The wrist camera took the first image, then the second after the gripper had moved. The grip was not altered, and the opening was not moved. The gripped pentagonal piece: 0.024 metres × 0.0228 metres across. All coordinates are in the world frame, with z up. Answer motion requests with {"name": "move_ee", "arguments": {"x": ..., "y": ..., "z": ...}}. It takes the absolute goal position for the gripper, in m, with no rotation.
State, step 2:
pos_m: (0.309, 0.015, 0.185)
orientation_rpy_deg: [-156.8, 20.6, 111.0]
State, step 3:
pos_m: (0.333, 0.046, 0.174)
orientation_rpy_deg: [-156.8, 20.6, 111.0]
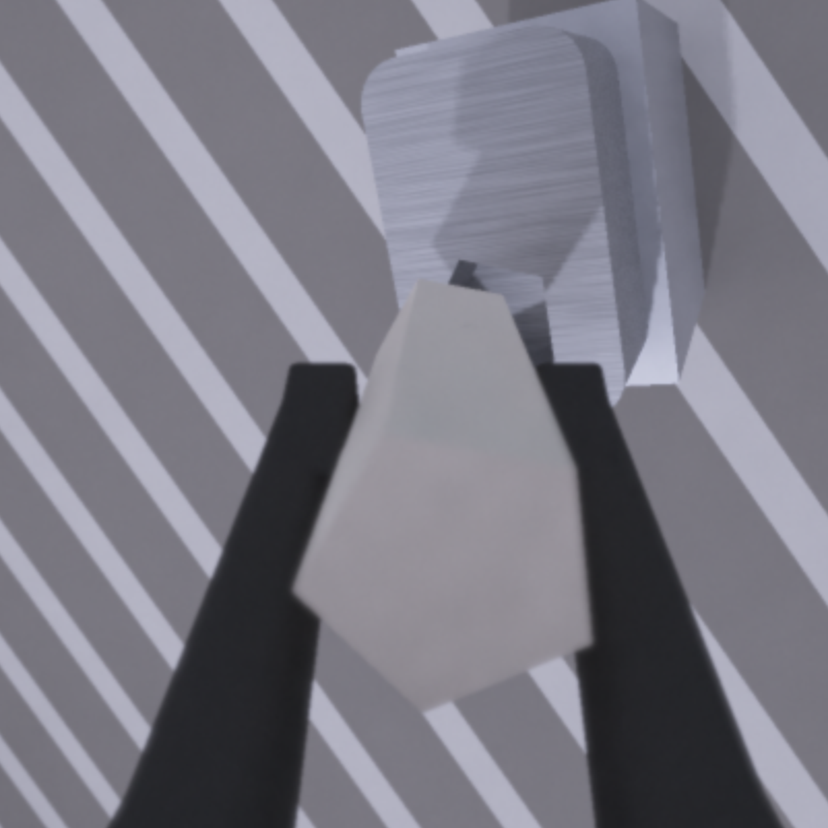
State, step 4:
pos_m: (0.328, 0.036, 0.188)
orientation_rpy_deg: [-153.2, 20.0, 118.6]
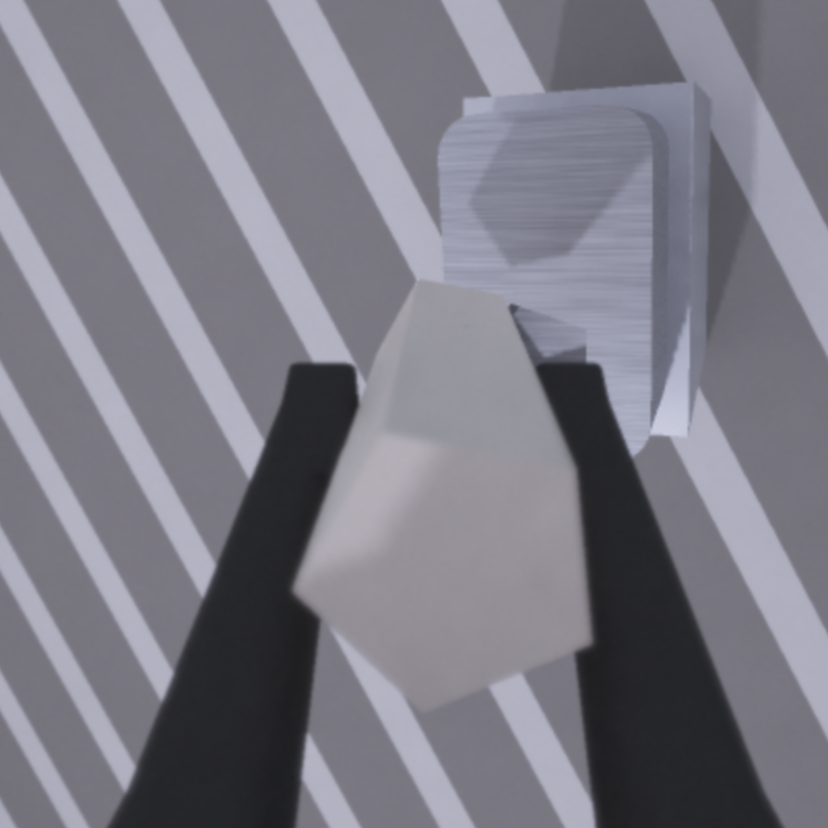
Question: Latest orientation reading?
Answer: [-153.2, 20.0, 118.6]

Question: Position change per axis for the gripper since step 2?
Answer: (0.019, 0.021, 0.003)

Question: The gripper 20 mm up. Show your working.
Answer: Now at (0.328, 0.036, 0.188)
Move by (0.000, 0.000, 0.020)
x: 0.328 + 0.000 = 0.328
y: 0.036 + 0.000 = 0.036
z: 0.188 + 0.020 = 0.208
Final answer: {"name": "move_ee", "arguments": {"x": 0.328, "y": 0.036, "z": 0.208}}
